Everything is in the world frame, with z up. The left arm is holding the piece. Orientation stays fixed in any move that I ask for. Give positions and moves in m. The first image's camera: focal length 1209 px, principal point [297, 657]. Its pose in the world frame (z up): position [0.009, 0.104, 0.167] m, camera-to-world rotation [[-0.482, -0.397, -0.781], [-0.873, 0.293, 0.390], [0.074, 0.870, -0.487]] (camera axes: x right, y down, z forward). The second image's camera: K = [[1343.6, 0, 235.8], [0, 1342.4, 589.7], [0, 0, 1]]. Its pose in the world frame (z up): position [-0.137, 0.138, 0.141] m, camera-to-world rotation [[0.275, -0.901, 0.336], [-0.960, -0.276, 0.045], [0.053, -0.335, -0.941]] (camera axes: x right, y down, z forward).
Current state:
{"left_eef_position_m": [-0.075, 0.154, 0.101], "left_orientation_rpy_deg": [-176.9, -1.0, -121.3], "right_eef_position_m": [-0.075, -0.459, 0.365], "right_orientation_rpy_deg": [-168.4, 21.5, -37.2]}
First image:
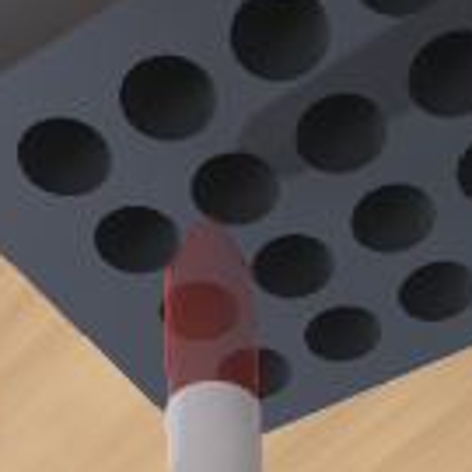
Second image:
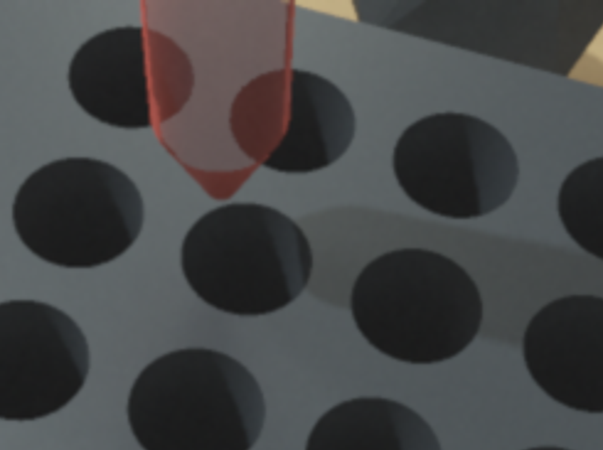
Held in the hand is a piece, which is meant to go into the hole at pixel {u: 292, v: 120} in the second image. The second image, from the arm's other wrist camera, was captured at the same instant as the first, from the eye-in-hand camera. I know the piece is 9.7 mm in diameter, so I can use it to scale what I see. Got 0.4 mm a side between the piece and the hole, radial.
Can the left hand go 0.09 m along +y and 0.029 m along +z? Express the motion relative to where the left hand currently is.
[0.000, 0.090, 0.029]
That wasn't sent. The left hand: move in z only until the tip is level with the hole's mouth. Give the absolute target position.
[-0.075, 0.154, 0.095]
